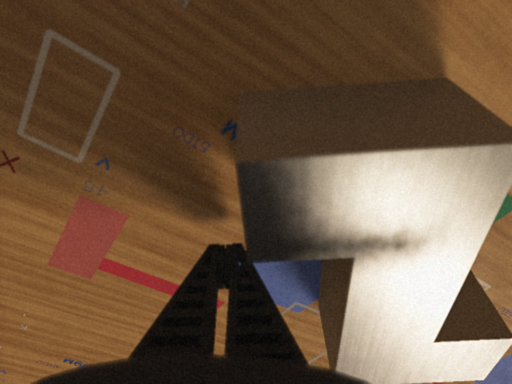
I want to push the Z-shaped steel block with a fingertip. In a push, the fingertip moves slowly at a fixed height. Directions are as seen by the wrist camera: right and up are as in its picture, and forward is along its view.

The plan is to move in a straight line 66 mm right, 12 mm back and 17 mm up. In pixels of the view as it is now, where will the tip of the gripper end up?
(445, 198)

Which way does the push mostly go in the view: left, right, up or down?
right

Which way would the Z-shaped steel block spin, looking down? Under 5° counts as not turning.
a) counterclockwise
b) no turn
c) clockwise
c
